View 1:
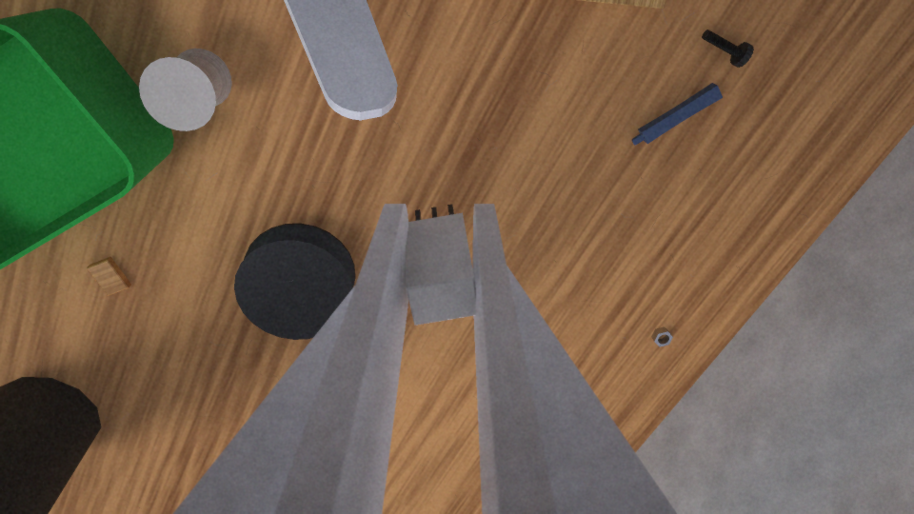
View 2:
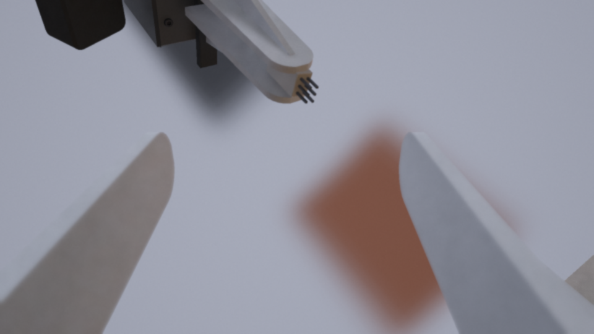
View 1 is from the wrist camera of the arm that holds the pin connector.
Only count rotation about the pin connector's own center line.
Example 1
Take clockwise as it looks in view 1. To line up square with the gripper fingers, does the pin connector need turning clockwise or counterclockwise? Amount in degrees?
Clockwise, 9°
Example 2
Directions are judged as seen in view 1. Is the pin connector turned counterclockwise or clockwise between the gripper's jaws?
Counterclockwise
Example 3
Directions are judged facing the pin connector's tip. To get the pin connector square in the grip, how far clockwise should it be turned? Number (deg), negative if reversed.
-9
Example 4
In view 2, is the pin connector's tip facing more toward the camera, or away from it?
Toward
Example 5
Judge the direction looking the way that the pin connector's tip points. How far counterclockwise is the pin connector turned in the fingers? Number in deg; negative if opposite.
9
